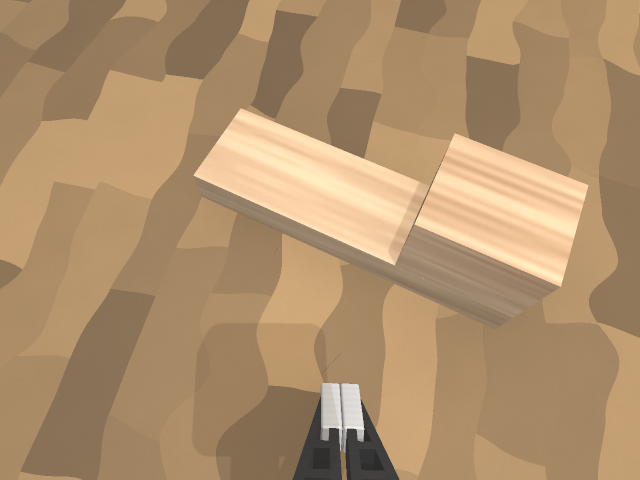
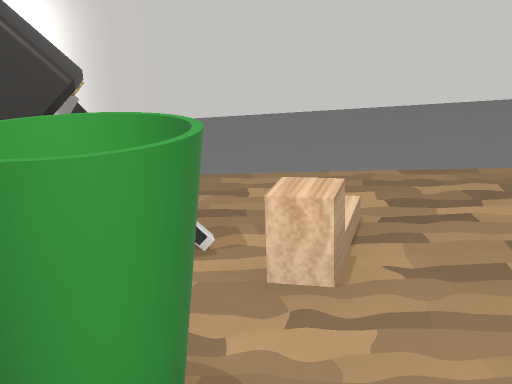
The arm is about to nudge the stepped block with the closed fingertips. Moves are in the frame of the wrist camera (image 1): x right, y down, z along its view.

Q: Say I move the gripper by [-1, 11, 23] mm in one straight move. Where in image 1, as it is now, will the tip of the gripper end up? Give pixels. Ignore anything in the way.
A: [334, 402]

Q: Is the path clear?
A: No.

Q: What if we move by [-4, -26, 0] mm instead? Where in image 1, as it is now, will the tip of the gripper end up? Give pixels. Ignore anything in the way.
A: [326, 312]

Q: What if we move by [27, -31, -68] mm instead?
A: [514, 349]

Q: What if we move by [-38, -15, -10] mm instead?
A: [211, 355]
